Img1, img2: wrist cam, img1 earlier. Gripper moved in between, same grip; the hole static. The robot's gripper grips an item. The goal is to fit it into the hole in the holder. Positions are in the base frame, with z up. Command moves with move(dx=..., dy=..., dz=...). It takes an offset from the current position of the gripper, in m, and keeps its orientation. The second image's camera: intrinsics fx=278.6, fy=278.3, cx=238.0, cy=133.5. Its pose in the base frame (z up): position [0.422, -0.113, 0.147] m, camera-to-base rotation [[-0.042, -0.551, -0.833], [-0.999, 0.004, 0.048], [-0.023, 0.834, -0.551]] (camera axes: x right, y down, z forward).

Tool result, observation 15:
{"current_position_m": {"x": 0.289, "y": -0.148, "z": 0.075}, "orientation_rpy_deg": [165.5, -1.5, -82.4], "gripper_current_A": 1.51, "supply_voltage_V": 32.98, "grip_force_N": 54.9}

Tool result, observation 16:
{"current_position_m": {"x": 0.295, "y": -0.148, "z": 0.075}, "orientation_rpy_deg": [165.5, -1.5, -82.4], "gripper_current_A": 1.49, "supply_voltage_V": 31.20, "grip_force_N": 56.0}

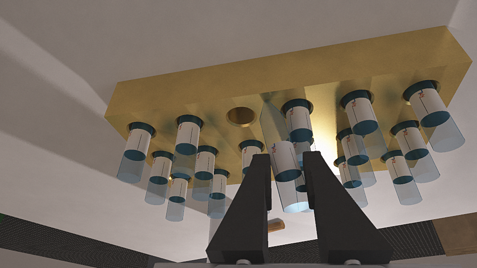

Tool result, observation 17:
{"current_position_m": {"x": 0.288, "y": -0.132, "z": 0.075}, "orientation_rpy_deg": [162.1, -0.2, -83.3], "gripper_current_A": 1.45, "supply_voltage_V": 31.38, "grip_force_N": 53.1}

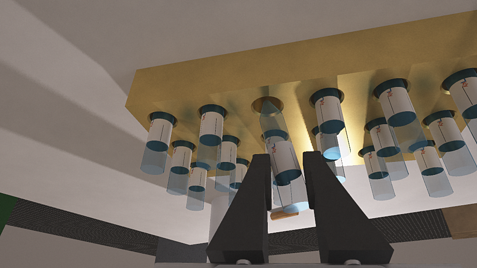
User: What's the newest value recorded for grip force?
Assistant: 53.1 N
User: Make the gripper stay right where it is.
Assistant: move(dx=0.000, dy=0.000, dz=0.000)
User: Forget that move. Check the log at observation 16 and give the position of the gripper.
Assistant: {"x": 0.295, "y": -0.148, "z": 0.075}
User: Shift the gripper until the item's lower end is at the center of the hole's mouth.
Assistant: move(dx=-0.006, dy=-0.001, dz=0.000)
